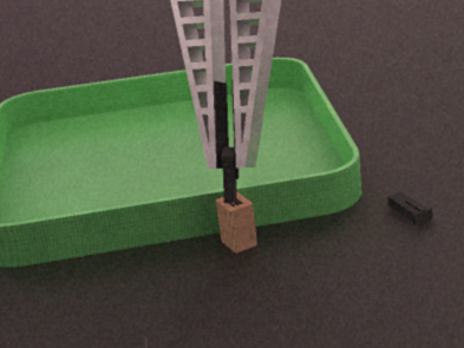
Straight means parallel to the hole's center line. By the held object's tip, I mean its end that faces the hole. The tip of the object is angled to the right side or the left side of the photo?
It is angled to the left side.

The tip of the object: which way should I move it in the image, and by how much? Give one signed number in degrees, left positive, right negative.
-5°

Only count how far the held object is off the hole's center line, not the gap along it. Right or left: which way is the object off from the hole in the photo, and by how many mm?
Left, 1.4 mm

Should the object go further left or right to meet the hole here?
right

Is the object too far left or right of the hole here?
left

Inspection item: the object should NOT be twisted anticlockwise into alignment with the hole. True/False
False
